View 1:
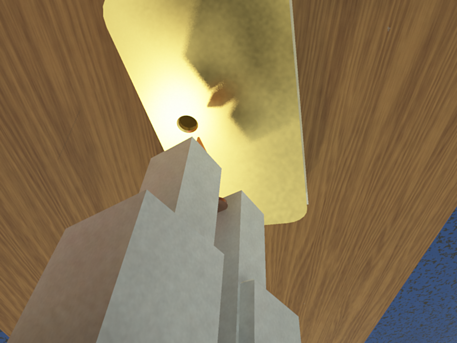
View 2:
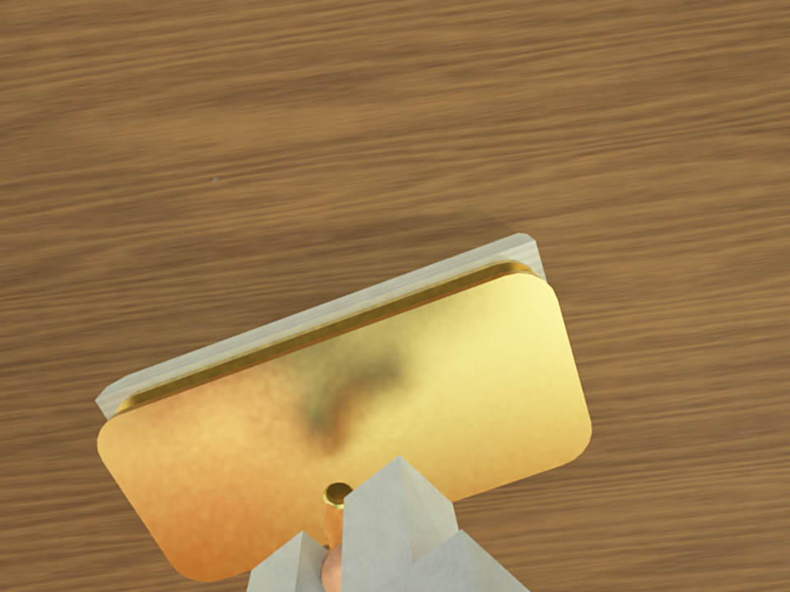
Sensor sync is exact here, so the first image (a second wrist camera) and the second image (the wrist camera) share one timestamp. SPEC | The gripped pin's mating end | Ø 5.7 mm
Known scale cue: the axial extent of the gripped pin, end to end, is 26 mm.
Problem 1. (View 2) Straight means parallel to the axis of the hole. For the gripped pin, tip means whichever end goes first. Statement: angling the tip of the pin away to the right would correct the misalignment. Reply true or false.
true
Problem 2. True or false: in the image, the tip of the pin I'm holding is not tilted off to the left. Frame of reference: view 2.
False
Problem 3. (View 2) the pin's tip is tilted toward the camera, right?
no
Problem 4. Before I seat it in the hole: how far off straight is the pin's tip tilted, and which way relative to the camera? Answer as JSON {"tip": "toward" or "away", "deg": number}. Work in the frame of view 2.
{"tip": "away", "deg": 15}
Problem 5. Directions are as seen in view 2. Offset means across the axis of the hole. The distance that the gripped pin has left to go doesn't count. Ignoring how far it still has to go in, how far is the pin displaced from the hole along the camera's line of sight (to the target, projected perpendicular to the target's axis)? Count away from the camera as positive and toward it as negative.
-4.9 mm
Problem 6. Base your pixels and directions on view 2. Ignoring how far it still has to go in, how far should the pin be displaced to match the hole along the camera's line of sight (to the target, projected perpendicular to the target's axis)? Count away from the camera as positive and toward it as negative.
+4.9 mm
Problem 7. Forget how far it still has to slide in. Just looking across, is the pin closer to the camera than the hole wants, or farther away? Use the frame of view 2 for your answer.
closer
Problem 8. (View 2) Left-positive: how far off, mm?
2.5 mm
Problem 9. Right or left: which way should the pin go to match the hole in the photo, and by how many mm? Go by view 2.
Right, 2.5 mm
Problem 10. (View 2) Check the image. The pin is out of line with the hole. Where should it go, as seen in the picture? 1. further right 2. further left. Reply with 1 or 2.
1
